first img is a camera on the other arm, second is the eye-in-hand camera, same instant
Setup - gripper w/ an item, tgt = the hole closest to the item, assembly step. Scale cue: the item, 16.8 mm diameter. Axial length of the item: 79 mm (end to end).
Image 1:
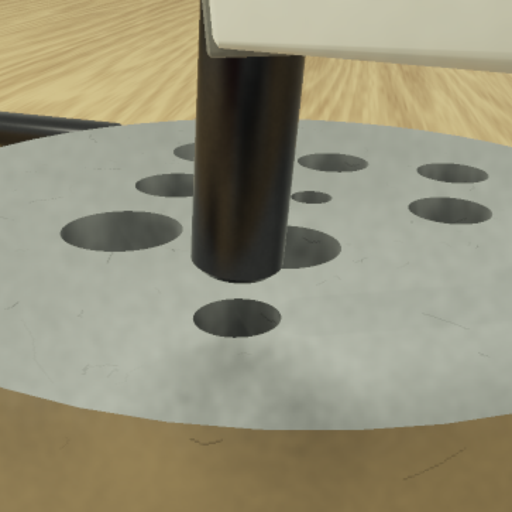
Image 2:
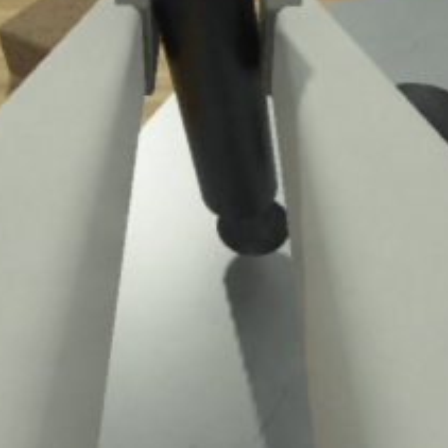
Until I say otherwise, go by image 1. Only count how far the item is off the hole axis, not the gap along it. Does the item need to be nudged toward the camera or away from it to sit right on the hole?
Away from it

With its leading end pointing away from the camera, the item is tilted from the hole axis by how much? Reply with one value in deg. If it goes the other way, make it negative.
+5

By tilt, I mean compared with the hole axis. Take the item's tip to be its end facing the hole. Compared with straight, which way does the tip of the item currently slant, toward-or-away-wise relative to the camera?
Away from the camera

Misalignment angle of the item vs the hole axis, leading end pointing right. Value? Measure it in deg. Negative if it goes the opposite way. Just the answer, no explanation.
-5

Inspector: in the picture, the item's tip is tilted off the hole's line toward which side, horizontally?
Left
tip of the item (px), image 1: (237, 264)
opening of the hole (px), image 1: (237, 317)
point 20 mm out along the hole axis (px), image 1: (235, 218)
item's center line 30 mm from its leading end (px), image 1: (248, 101)
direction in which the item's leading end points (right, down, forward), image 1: [-0.15, 0.84, 0.53]
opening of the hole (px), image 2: (253, 224)
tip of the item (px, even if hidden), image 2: (239, 190)
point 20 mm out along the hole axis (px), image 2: (251, 162)
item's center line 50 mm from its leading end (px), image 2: (205, 12)
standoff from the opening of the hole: 12 mm
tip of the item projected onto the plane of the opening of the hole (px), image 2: (241, 226)
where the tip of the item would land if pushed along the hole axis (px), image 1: (238, 323)

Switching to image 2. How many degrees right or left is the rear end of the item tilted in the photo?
5° left.
